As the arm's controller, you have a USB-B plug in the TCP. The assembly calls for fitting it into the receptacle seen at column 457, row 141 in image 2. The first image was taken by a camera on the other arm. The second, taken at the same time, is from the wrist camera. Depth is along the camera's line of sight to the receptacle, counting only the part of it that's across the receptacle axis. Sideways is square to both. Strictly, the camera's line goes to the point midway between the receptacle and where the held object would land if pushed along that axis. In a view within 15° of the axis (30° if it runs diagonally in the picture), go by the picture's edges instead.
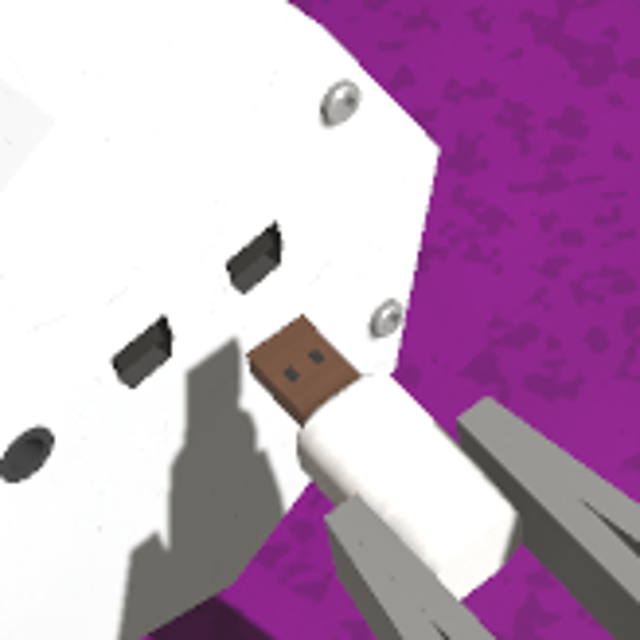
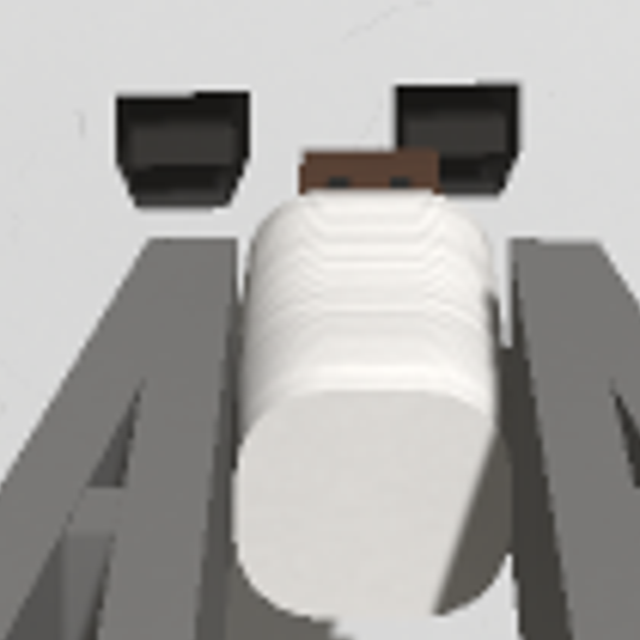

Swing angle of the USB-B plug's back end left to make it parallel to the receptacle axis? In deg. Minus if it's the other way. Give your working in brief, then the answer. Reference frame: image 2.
Leading end at (368, 205)
30 mm back along its center line: (372, 448)
If it were straight, that would be at (446, 404)
The difference has a component of 85.8 px left
At about 21.02 px/mm, that's 85.8 / 21.02 = 4.1 mm
Its back end leans asin(4.1 / 30) = 8° that way, so its leading end points right
=> -8

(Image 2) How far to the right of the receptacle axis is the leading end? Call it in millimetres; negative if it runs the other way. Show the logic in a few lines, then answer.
Leading end at (368, 205), receptacle at (457, 141)
Gap along the axis ≈ 10.9 mm
Pushed straight in, it lands at (346, 150)
Its miss has a component of 104.0 px left
Scale that way ≈ 15.84 px/mm
Offset = 104.0 / 15.84 = 6.6 mm
=> -6.6

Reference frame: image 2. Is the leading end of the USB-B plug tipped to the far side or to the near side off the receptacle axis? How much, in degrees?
1° to the near side

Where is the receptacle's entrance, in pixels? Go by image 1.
(256, 260)

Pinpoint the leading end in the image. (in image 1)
(277, 350)

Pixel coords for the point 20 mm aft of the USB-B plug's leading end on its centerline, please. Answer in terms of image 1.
(387, 466)

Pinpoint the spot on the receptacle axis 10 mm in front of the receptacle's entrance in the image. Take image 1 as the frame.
(316, 305)

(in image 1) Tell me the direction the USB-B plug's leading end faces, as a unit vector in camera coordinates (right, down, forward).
[-0.67, -0.64, 0.37]

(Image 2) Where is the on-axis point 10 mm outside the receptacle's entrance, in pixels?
(483, 191)

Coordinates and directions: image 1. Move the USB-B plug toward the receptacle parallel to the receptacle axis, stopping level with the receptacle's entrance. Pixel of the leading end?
(212, 300)

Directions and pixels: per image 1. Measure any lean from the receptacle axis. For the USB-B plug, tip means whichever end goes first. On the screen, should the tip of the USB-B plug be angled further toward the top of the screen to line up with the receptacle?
No
